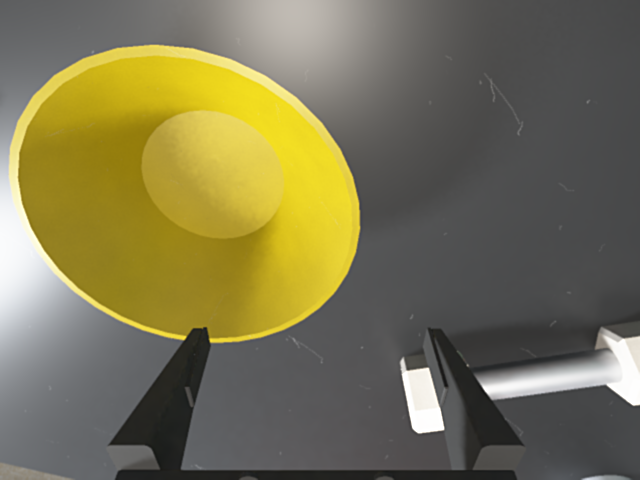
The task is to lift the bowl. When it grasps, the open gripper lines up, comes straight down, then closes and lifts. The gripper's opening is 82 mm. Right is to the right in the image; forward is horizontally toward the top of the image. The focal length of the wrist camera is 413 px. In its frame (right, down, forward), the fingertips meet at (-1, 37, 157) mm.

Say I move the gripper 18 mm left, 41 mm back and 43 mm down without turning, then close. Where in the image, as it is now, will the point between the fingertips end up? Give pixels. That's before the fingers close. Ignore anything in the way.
(283, 327)

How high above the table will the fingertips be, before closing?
62 mm

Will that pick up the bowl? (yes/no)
no
